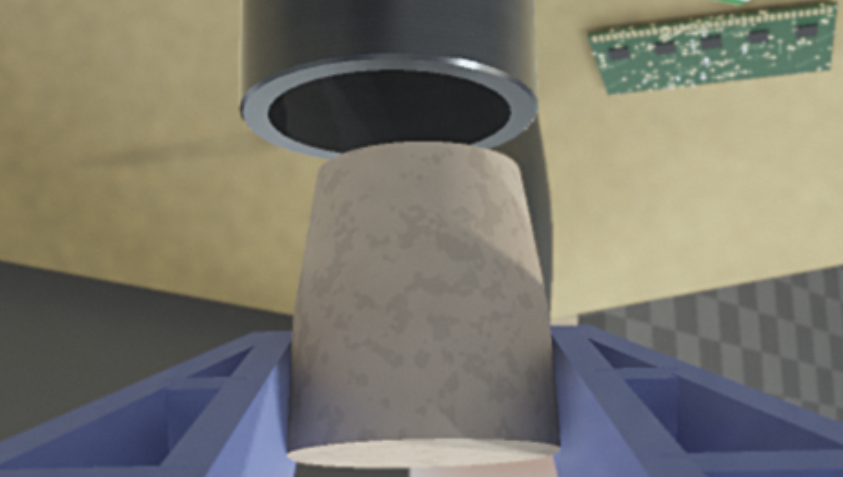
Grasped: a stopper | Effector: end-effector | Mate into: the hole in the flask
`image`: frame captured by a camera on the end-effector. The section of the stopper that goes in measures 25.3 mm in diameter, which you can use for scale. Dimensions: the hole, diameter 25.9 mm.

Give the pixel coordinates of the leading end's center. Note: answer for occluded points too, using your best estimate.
(418, 175)

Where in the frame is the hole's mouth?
(389, 117)

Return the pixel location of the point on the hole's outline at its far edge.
(391, 156)

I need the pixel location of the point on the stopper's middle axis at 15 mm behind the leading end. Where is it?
(421, 319)

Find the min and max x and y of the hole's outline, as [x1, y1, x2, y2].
[267, 69, 510, 156]

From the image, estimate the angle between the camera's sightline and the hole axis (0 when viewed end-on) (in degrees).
69

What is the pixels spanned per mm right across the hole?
9.4

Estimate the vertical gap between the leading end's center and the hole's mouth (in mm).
7.8

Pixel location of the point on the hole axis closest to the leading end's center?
(391, 187)

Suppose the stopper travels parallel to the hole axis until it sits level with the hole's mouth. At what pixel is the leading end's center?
(416, 103)

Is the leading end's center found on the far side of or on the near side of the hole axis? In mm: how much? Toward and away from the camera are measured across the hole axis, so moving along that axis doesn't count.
3.8 mm to the near side

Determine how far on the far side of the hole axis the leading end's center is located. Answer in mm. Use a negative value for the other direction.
-3.8
